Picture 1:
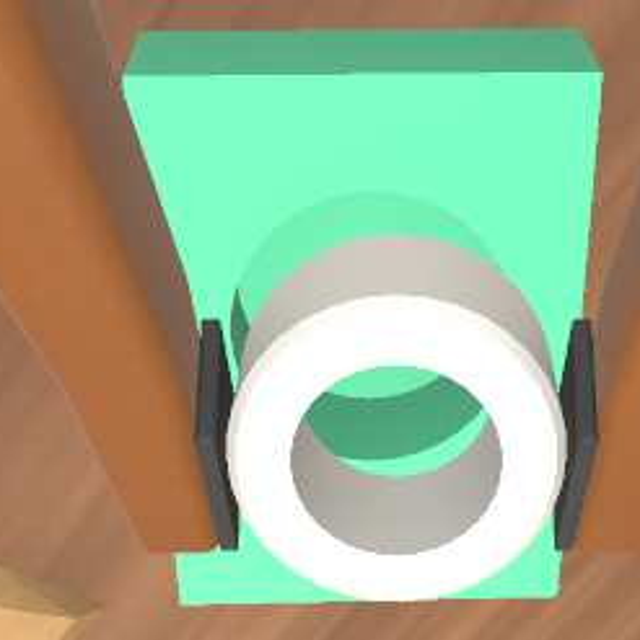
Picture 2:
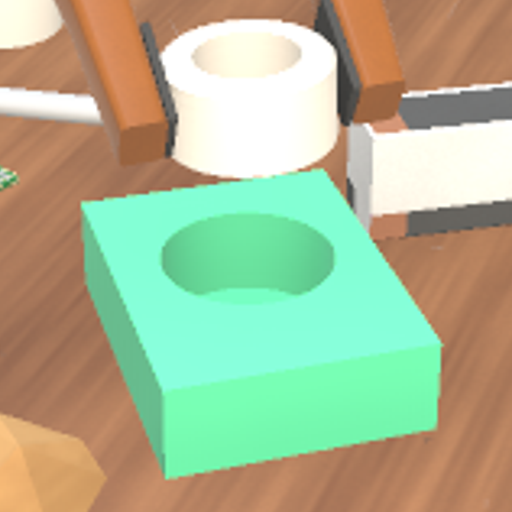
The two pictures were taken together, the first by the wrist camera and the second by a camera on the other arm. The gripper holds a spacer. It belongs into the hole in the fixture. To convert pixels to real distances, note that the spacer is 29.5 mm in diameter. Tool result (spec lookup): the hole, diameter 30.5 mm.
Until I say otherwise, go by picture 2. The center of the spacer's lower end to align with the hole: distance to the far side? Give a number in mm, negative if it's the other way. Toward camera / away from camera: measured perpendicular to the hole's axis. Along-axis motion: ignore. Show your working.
Picture 2: leading end at (250, 134), hole at (248, 256)
Picture 1: leading end at (396, 389), hole at (372, 334)
Let g be the gap along the axis, d the offset away from picture 2's camera, and s the offset to the right in picture 2
s ≈ 0.5 mm
In picture 2 it looks 20.6 mm out along the axis: 0.85 g + 0.52 d = 20.6
In picture 1 it looks 5.2 mm out along the axis: 0.4 g - 0.86 d + 0.31 s = 5.2
Solving: g = 21.7 mm, d = 4.2 mm
Answer: -4.2
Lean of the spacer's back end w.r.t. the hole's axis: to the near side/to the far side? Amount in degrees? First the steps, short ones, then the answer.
If it were straight, the spacer would be seen about 62° from end-on
It's seen about 62° from end-on
Its back end leans 62 - 62 = 0°
Answer: 0°
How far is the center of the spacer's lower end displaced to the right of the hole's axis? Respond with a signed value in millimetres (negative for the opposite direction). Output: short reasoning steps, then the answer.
Leading end at (250, 134), hole at (248, 256)
Gap along the axis ≈ 21.6 mm
Pushed straight in, it lands at (250, 244)
Its miss has a component of 2.7 px right
Scale that way ≈ 5.75 px/mm
Offset = 2.7 / 5.75 = 0.5 mm
Answer: 0.5
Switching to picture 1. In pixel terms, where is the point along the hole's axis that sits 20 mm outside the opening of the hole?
(379, 418)
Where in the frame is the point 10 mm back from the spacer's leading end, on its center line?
(396, 438)
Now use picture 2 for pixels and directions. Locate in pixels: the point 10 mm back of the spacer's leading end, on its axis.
(248, 81)
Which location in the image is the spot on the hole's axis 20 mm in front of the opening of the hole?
(248, 154)
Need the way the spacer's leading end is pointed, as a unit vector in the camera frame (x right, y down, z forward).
[0.02, 0.86, 0.51]
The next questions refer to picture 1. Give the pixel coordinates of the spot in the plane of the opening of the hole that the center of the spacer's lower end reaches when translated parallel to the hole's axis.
(387, 299)
